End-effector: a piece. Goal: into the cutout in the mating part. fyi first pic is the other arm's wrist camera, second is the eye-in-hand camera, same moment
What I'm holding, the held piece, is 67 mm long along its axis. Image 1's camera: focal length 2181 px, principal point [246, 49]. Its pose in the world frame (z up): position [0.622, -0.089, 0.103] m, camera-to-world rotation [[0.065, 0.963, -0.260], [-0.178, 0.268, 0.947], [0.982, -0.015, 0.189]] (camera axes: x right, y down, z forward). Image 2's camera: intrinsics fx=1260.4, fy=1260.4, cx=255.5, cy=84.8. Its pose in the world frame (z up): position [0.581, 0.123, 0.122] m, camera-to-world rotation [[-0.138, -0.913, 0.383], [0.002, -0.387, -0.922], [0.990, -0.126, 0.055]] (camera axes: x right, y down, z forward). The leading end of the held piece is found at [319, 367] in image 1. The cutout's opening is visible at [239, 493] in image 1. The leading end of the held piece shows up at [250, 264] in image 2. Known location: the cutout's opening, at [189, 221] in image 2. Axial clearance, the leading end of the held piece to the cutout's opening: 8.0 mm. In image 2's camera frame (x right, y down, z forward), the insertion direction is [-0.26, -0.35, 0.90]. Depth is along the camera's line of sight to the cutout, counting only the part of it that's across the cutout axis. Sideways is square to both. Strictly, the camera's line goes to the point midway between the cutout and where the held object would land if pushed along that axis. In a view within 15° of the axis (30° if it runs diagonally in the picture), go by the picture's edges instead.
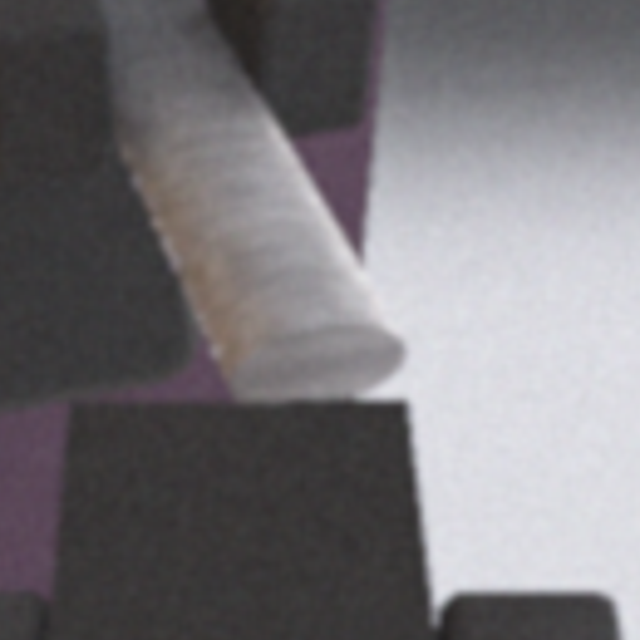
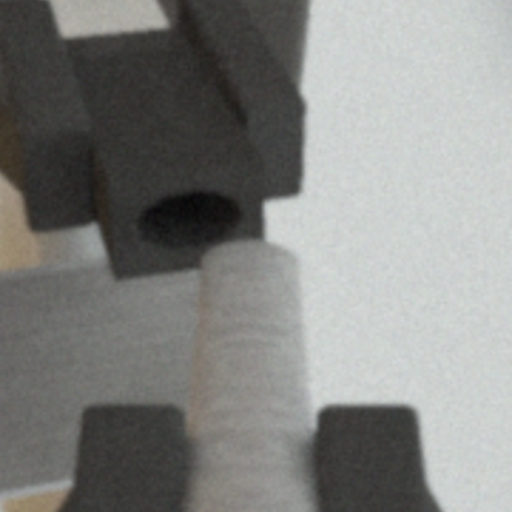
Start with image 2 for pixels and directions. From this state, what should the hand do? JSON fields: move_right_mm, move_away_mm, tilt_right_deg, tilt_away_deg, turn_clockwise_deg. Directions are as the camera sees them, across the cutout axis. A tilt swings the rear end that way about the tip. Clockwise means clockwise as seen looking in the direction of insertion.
{"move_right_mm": -3.3, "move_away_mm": -2.2, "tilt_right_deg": 13, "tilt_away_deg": 8, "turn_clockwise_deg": -1}
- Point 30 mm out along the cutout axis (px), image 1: [234, 139]
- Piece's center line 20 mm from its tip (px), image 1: [213, 166]
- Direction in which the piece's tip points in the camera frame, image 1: [0.26, 0.43, -0.86]
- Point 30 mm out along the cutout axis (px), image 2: [275, 407]
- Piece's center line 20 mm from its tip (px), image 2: [250, 387]
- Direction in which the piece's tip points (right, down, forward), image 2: [0.00, -0.32, 0.95]
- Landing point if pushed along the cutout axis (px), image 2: [229, 223]
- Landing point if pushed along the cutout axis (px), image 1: [327, 479]
